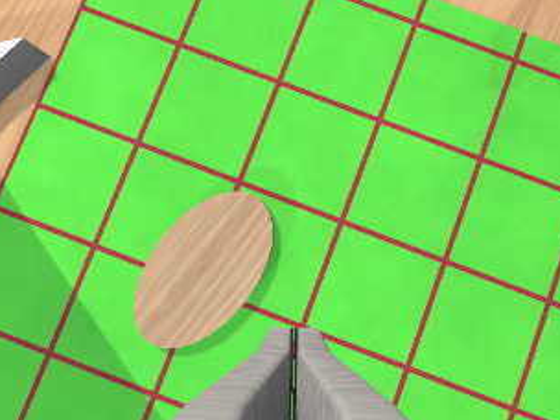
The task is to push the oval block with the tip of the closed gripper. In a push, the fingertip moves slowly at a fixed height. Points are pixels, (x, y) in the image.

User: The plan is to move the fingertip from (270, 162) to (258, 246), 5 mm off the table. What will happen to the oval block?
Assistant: It slides, and turns clockwise by about 25° (seen from above).
